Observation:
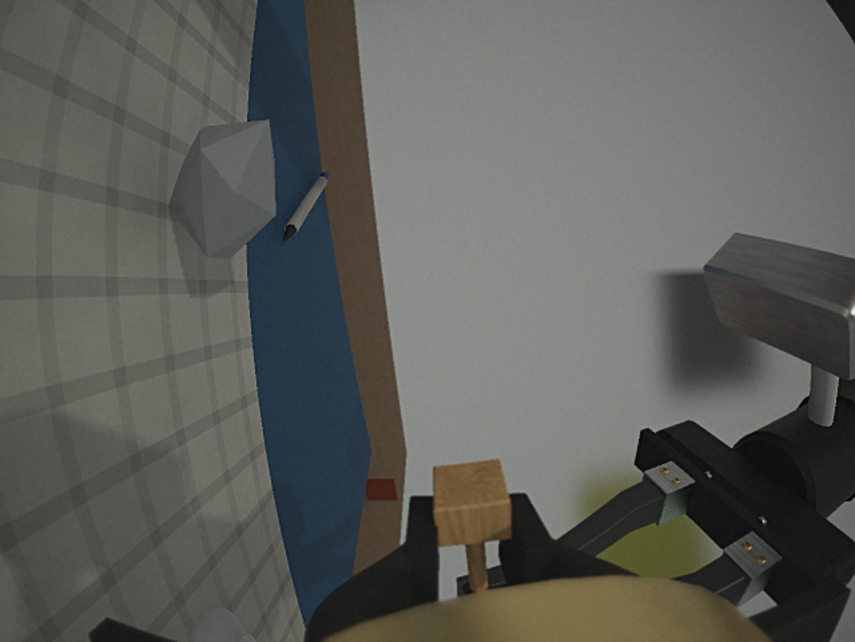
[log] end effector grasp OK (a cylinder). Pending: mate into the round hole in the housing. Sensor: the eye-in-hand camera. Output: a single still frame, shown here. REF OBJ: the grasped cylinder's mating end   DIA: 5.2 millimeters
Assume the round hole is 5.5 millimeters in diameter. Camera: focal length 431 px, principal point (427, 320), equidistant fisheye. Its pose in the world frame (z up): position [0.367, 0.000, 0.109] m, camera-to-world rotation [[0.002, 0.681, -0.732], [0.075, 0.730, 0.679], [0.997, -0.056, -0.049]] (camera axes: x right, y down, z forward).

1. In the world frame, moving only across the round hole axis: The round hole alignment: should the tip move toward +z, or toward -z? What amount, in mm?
2.2 mm -z

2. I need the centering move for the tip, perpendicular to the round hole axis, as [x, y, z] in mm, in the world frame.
[0.0, 0.0, -2.2]

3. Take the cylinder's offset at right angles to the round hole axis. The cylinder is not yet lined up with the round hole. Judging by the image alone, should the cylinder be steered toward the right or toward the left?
Toward the left

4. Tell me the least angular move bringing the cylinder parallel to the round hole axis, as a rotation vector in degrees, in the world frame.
[-4, 2, 0]

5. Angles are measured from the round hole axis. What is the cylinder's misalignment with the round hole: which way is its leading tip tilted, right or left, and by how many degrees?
Right, 4 degrees

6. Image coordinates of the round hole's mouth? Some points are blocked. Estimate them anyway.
(471, 588)

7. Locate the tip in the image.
(478, 585)

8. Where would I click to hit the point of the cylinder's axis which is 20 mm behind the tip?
(474, 541)

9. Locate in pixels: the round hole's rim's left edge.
(461, 588)

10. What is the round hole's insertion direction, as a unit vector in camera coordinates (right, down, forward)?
[0.05, 0.95, 0.30]

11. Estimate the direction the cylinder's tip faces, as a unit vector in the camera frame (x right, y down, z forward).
[0.13, 0.95, 0.30]

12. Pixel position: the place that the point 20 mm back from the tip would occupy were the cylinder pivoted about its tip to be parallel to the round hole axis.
(480, 541)

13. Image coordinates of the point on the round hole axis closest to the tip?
(471, 586)

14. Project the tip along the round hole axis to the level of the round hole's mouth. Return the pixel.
(478, 588)
